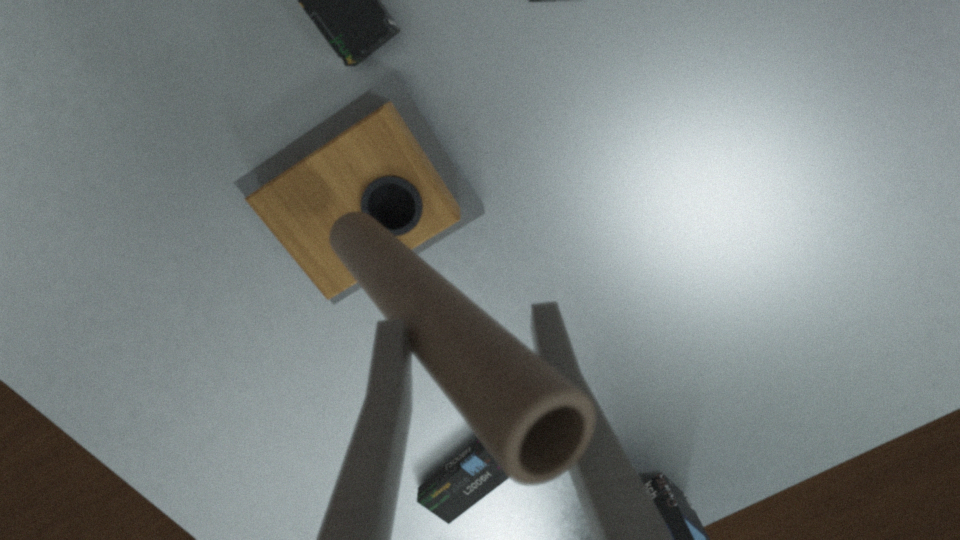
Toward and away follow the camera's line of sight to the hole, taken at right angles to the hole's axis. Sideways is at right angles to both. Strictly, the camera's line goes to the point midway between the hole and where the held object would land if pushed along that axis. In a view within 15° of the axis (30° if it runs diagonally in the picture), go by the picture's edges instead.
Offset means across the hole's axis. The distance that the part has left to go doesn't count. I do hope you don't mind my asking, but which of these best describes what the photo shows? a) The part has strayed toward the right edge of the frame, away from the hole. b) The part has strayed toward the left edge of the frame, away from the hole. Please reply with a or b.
b
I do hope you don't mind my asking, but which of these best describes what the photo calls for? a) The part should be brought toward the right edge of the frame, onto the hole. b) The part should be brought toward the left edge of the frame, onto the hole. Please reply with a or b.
a
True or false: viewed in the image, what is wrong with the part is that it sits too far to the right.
False
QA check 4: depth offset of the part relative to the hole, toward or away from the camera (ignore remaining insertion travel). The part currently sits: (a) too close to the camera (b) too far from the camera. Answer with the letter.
b
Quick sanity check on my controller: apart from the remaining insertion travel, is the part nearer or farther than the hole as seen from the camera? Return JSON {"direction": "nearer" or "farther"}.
{"direction": "farther"}
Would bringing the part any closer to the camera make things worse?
No
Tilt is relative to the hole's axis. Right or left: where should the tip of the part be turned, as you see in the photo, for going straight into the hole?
right
